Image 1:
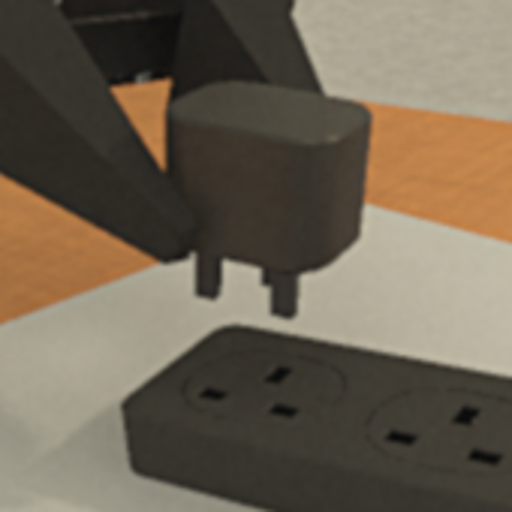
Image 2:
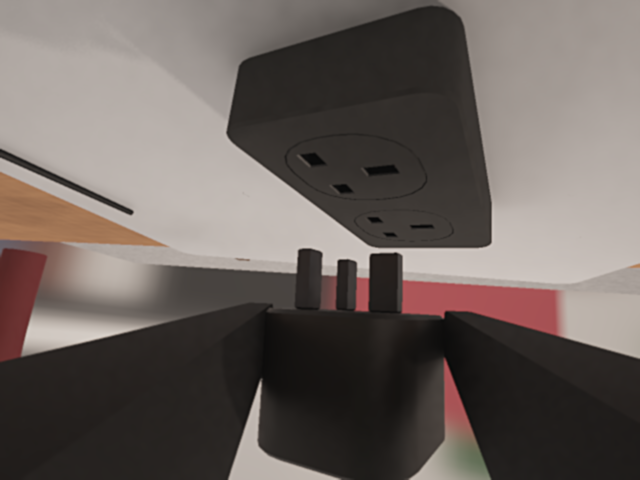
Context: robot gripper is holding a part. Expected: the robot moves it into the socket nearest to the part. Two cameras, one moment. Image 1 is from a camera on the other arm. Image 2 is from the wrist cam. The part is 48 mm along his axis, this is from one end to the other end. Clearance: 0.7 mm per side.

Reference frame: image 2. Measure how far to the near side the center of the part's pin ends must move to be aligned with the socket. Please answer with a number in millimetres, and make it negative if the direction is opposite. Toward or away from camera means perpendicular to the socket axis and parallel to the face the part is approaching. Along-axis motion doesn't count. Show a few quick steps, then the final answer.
Image 2: tip at [360, 254], socket at [356, 173]
Image 1: tip at [260, 292], socket at [264, 386]
Let g be the gap along the axis, d the offset away from image 2's camera, and s the offset to the right in image 2
s ≈ 3.2 mm
In image 2 it looks 22.0 mm out along the axis: 0.91 g + 0.42 d - 0.01 s = 22.0
In image 1 it looks 24.8 mm out along the axis: 0.88 g - 0.38 d + 0.28 s = 24.8
Solving: g = 25.7 mm, d = -3.3 mm
Answer: -3.3
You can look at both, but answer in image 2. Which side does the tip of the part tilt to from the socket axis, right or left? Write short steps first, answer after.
Tip at [360, 254]
30 mm back along its center line: [357, 366]
If it were straight, that would be at [350, 367]
The difference has a component of 7.0 px right
At about 3.85 px/mm, that's 7.0 / 3.85 = 1.8 mm
Its tail end leans asin(1.8 / 30) = 3° that way, so its tip points left
Answer: Left
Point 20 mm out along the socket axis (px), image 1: [260, 319]
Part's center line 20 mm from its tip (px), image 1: [264, 220]
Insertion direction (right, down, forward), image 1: [0.05, 0.83, 0.56]
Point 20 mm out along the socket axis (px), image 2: [350, 236]
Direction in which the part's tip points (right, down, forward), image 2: [0.04, -0.98, 0.17]
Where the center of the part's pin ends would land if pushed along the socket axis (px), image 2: [367, 169]
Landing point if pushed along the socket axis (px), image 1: [265, 378]
